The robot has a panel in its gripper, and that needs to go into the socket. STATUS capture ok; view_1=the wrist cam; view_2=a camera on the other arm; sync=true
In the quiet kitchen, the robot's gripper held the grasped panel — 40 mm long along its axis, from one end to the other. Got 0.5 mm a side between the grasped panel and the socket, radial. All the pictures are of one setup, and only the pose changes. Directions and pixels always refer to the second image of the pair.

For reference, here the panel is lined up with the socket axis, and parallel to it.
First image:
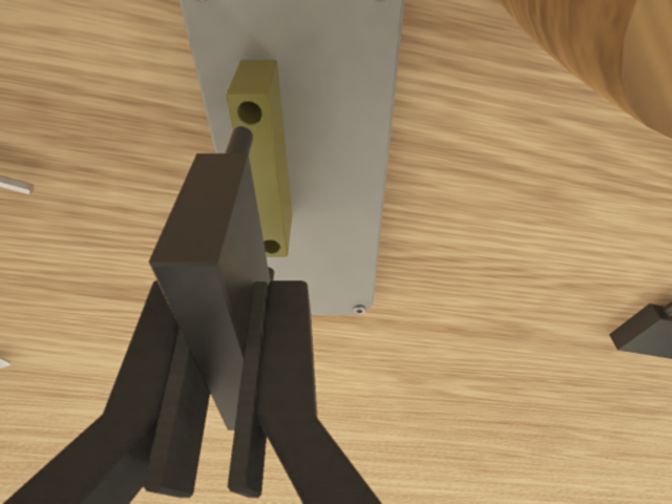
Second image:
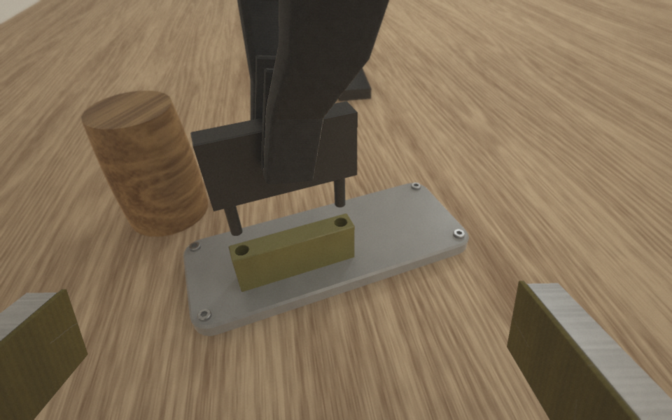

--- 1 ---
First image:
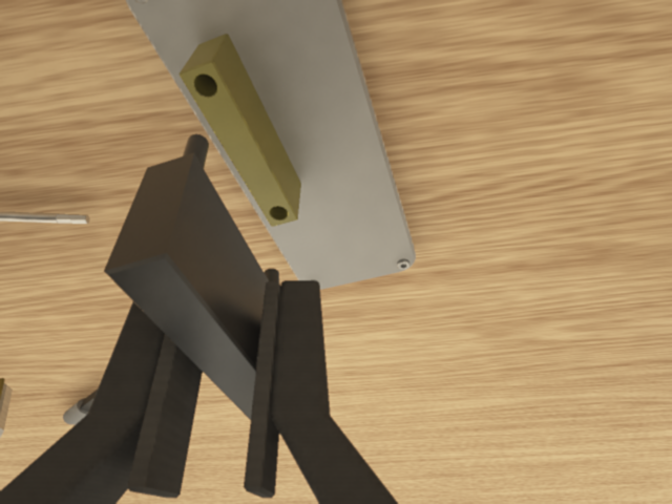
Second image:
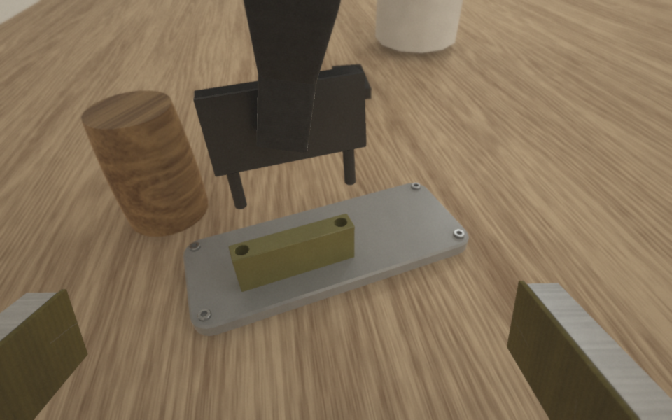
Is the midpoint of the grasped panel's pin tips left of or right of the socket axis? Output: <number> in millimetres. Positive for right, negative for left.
4

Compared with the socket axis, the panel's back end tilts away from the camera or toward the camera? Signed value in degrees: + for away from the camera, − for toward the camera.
6.8

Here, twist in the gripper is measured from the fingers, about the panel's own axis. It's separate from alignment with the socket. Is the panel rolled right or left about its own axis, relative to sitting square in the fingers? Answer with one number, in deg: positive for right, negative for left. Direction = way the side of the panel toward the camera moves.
15.2

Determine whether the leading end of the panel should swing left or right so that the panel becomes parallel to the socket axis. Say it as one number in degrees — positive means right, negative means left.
-1.3
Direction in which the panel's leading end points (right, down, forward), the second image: [0.07, 0.82, 0.57]
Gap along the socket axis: 19 mm

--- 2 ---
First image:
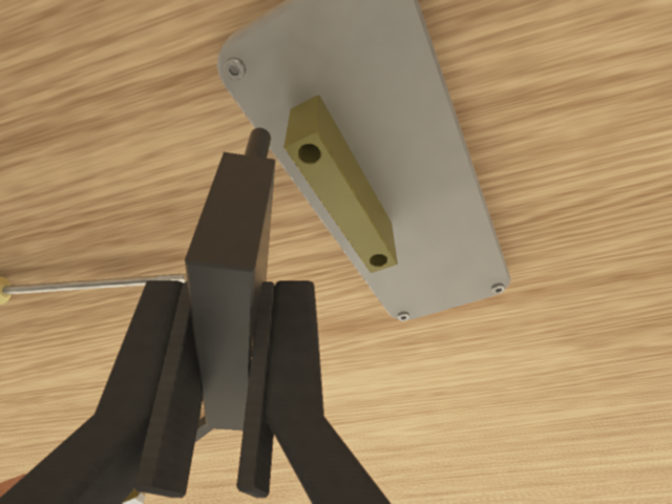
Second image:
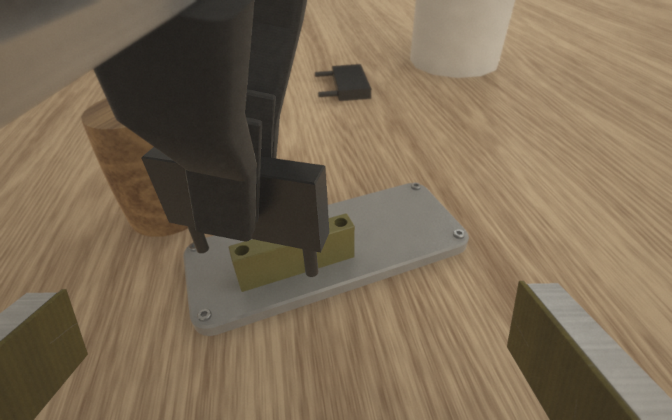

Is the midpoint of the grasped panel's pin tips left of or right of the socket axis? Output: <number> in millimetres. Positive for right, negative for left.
-15

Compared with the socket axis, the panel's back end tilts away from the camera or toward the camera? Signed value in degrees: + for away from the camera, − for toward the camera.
0.0

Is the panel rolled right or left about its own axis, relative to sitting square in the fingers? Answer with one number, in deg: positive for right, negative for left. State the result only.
-9.7

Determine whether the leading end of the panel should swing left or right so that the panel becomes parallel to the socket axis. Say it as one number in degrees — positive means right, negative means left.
0.0
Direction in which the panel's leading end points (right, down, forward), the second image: [0.03, 0.75, 0.66]
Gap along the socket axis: 8 mm
